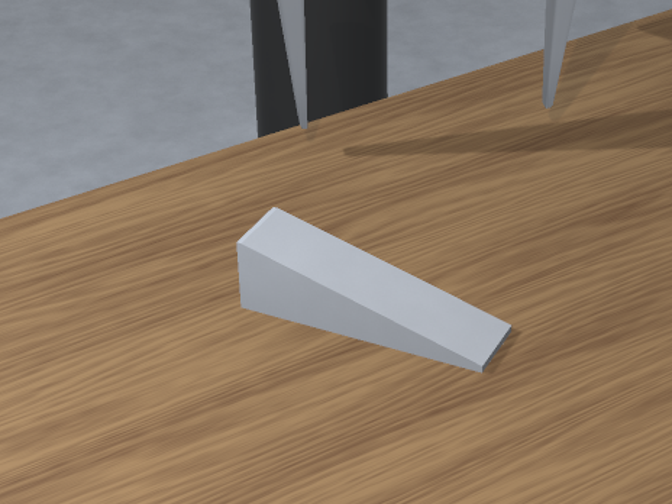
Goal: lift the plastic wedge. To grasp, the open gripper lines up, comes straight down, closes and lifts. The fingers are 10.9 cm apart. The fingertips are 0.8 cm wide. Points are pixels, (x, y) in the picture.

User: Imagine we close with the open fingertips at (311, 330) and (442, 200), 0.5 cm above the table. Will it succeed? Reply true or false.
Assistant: true
